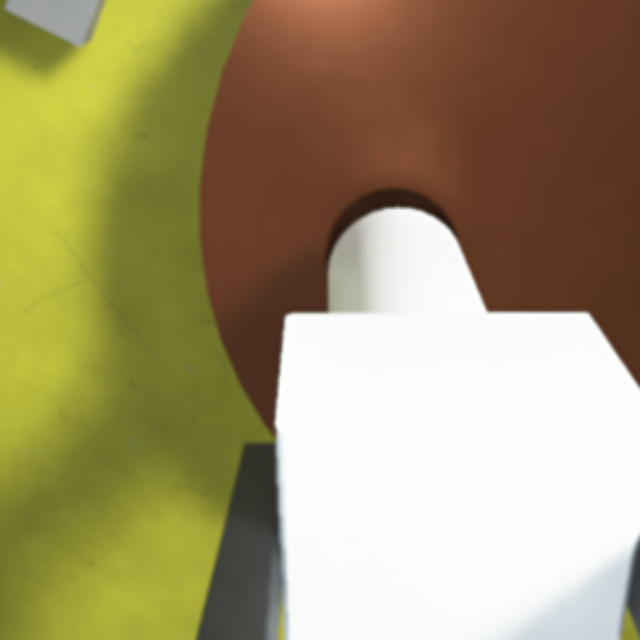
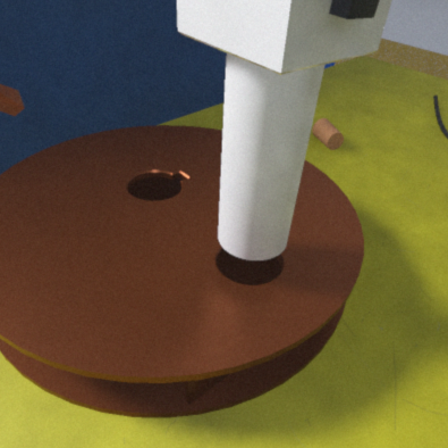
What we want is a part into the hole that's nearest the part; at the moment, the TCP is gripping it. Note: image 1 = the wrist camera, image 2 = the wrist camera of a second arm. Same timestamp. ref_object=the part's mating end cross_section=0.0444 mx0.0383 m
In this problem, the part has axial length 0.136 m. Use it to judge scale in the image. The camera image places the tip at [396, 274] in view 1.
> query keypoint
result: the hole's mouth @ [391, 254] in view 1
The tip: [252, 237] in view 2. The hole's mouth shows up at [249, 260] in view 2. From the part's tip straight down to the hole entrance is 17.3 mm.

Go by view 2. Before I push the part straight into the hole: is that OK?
Yes. It's lined up and straight, so guide it straight in.
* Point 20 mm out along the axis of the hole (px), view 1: [396, 277]
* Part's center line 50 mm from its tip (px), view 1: [410, 347]
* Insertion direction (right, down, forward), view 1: [-0.01, -0.45, 0.89]
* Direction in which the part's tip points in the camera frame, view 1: [-0.02, -0.45, 0.89]
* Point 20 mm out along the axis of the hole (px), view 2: [253, 233]
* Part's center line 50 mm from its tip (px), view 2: [263, 152]
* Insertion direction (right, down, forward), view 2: [-0.08, 0.71, 0.70]
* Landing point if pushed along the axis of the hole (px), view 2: [249, 260]
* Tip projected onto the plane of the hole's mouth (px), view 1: [392, 254]
